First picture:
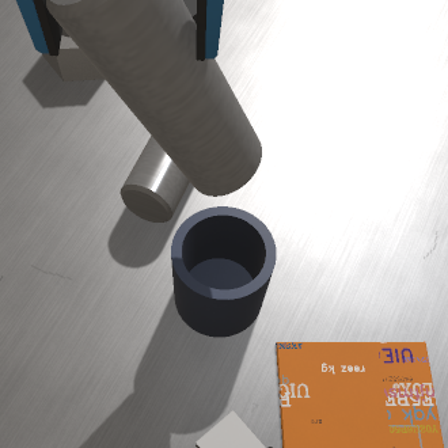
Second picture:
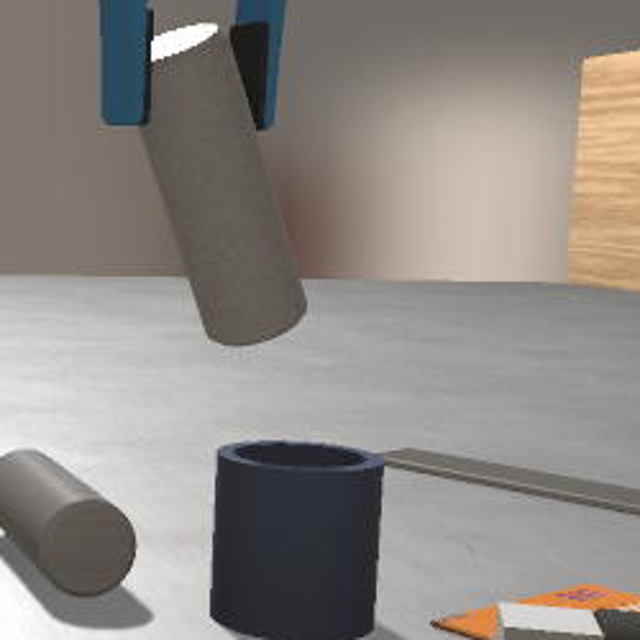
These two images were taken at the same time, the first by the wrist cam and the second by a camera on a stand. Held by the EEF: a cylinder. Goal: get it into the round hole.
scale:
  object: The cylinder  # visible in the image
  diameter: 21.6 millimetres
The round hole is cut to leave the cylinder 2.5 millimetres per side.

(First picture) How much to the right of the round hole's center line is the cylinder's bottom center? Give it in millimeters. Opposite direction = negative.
-1.8
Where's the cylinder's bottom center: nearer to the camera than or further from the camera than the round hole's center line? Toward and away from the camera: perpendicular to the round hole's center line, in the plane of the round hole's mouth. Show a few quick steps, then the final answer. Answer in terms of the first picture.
The first picture: bottom at (226, 164), round hole at (223, 251)
The second picture: bottom at (258, 324), round hole at (299, 455)
Let g be the gap along the axis, d the offset away from the first picture's camera, and s the offset to the right in the first picture
s ≈ -1.8 mm
In the first picture it looks 23.6 mm out along the axis: 0.49 g + 0.87 d + 0.01 s = 23.6
In the second picture it looks 26.6 mm out along the axis: 0.98 g + 0.13 d + 0.12 s = 26.6
Solving: g = 25.7 mm, d = 12.7 mm
=> Further
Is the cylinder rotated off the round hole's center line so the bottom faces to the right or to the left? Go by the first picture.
Right
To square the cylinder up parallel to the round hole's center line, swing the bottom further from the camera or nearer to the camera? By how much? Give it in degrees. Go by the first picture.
4° nearer
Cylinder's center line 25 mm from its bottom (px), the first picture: (185, 103)
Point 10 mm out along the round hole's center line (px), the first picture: (225, 234)
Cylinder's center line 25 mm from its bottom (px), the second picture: (224, 215)
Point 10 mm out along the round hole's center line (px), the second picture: (302, 406)
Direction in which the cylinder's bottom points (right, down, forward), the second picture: [0.35, 0.86, 0.38]
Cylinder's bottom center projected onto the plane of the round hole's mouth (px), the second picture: (252, 445)
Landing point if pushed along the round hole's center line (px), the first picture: (221, 215)
